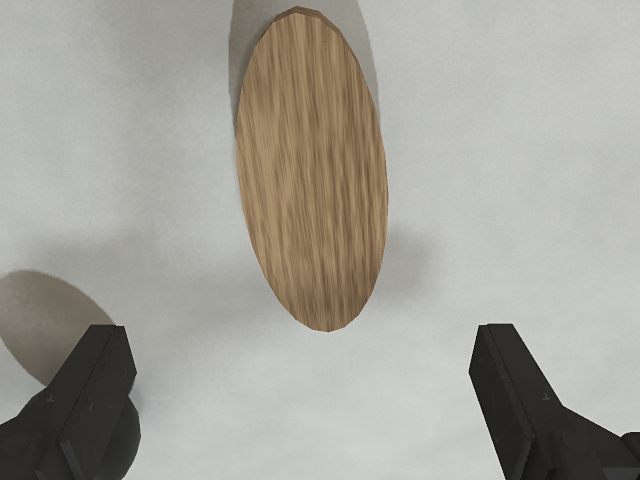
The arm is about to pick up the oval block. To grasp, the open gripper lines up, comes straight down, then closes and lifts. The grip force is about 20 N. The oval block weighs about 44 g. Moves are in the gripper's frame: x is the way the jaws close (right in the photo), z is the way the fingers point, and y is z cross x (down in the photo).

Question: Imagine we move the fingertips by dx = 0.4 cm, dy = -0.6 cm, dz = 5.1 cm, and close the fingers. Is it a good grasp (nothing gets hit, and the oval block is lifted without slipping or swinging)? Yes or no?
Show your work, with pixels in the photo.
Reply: Open fingertips: (187, 229) and (446, 229)
Their height above the table: 2.0 cm
Way in: clear.
Between the pads: nothing. They close 0.4 cm short of it.
Answer: No

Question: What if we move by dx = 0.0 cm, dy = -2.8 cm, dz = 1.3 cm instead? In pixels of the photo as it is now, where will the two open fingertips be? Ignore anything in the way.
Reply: (125, 229) and (477, 228)

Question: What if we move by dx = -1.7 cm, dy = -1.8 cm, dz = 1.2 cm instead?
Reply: (65, 266) and (406, 266)

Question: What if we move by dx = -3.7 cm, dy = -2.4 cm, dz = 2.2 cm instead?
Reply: (2, 226) and (328, 225)
